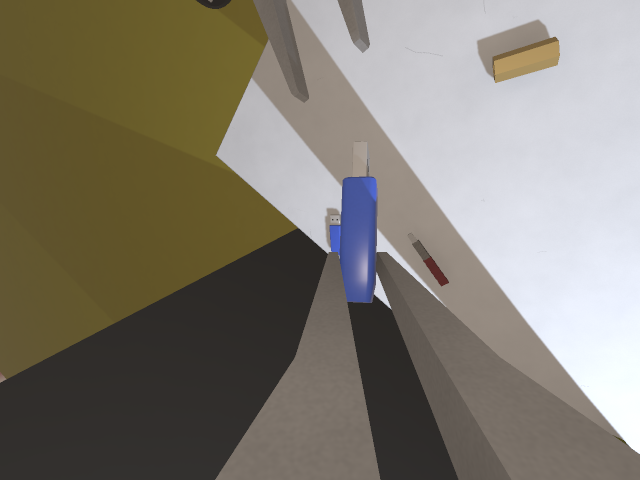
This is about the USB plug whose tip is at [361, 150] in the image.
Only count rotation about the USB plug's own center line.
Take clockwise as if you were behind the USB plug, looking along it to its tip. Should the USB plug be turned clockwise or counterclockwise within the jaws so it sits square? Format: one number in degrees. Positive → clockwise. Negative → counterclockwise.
12

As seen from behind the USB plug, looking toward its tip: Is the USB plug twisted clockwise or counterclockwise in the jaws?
counterclockwise

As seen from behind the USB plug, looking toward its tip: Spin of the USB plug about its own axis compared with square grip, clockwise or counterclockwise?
counterclockwise

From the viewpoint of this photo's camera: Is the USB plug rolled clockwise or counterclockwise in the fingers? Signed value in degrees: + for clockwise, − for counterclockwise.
-12
